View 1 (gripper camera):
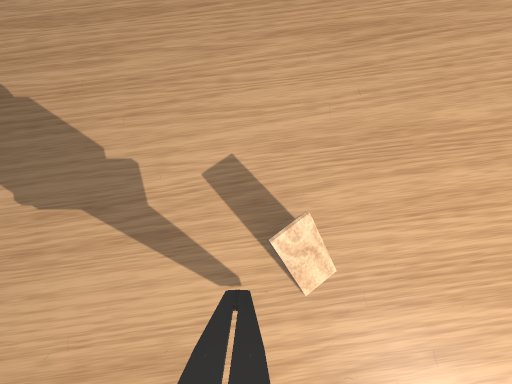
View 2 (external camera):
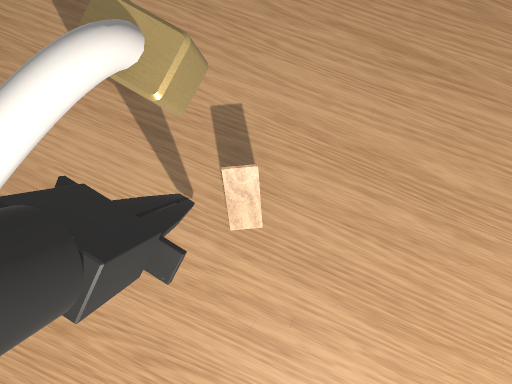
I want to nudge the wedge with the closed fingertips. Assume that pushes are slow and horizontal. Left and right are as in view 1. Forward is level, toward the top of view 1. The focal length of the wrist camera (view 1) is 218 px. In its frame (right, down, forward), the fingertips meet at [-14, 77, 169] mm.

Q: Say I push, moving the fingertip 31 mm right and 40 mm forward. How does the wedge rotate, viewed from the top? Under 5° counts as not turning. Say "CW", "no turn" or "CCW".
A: CW

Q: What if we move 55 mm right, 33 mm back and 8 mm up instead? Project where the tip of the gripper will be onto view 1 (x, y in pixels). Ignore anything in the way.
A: [314, 345]

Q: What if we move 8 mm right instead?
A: [248, 292]
